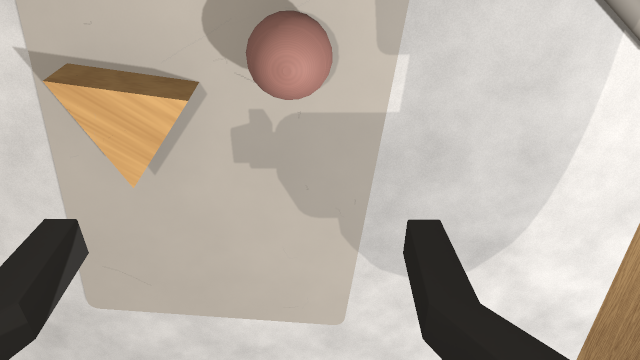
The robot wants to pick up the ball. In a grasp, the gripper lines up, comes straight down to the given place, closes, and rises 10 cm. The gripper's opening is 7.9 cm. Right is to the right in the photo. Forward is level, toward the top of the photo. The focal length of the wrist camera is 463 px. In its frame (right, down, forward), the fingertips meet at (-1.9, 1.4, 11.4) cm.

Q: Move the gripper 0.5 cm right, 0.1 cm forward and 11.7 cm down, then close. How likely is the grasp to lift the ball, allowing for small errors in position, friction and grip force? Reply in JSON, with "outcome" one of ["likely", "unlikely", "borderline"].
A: {"outcome": "unlikely"}

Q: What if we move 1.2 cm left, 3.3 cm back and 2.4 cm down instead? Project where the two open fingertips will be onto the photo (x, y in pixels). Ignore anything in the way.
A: (107, 267) and (347, 267)

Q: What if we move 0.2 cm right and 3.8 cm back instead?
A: (125, 337) and (398, 337)

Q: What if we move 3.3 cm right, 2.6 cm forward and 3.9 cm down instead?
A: (233, 78) and (509, 79)

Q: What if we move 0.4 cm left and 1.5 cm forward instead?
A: (48, 184) and (396, 185)

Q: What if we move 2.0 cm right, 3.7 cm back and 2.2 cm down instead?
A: (204, 278) and (444, 279)

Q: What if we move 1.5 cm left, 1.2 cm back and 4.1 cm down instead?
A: (102, 185) and (338, 186)

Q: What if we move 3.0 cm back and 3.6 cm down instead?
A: (151, 236) and (380, 237)

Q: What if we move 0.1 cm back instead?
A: (84, 240) and (404, 241)
